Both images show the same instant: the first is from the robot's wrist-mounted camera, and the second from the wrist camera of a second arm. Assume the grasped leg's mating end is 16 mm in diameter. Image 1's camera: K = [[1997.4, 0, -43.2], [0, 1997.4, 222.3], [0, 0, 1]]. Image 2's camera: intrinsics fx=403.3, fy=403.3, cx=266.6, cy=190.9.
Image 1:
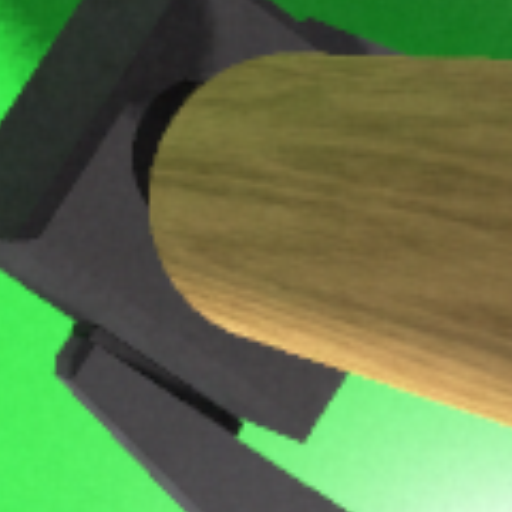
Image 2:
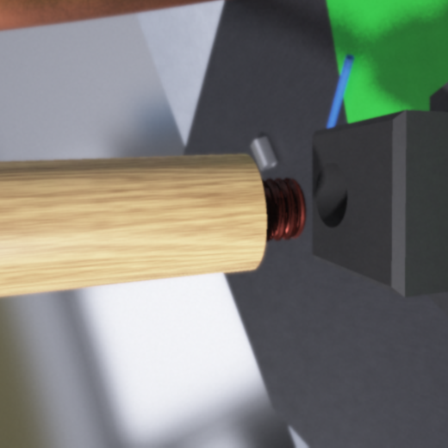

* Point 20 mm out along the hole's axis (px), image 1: (276, 158)
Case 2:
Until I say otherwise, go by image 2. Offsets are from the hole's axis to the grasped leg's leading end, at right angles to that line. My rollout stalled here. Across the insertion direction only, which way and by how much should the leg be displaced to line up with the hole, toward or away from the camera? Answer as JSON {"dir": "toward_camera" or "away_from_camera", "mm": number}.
{"dir": "away_from_camera", "mm": 1.4}
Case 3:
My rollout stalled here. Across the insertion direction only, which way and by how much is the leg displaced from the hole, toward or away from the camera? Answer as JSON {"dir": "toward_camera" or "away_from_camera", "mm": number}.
{"dir": "toward_camera", "mm": 1.4}
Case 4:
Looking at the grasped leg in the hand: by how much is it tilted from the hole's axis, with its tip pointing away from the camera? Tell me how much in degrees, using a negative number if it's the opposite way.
1
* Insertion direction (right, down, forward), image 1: [-0.21, -0.05, 0.98]
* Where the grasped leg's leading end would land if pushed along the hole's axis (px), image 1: (205, 187)
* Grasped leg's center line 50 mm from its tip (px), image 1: (462, 229)
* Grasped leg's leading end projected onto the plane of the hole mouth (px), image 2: (333, 206)
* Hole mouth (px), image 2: (330, 195)
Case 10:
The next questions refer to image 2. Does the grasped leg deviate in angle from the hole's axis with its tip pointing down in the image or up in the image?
Up
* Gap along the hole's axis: 11.4 mm
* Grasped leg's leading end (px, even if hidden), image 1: (241, 190)
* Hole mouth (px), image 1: (208, 155)
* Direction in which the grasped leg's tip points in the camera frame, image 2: [0.94, -0.05, 0.35]
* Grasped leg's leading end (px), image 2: (293, 208)
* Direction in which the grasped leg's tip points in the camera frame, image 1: [-0.21, -0.08, 0.98]
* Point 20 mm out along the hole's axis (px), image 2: (259, 196)
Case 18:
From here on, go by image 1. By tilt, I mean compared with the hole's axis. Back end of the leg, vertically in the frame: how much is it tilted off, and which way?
2°, down
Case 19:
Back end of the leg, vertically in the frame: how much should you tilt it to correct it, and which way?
2°, up
